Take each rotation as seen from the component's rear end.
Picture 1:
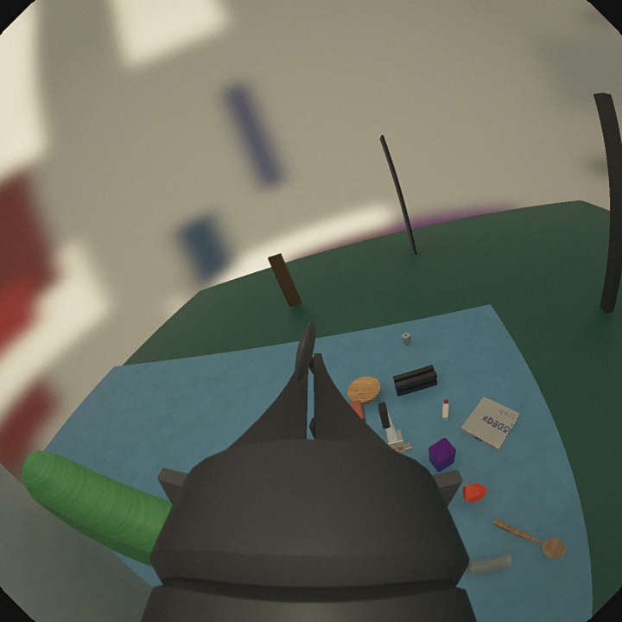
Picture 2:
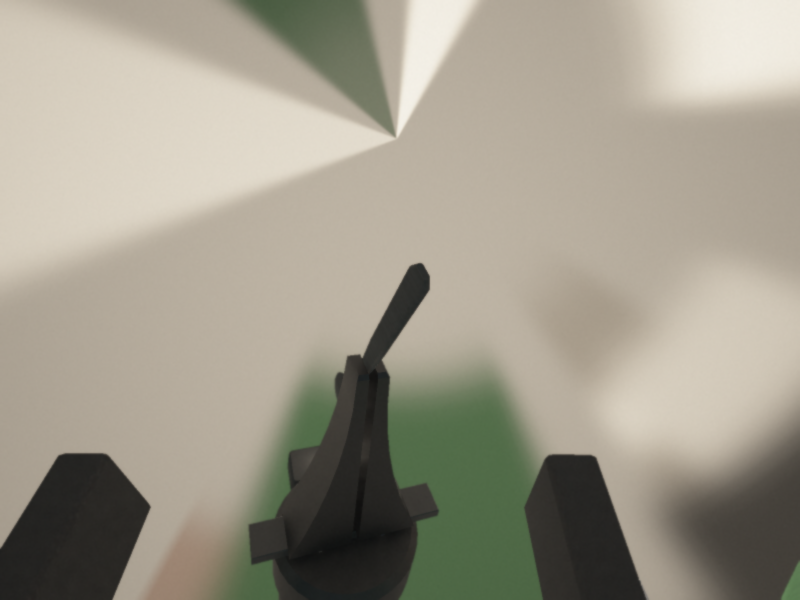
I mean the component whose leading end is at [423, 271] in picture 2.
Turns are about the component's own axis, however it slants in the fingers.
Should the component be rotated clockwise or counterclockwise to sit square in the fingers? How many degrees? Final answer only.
14 degrees counterclockwise
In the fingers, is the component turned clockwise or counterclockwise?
clockwise
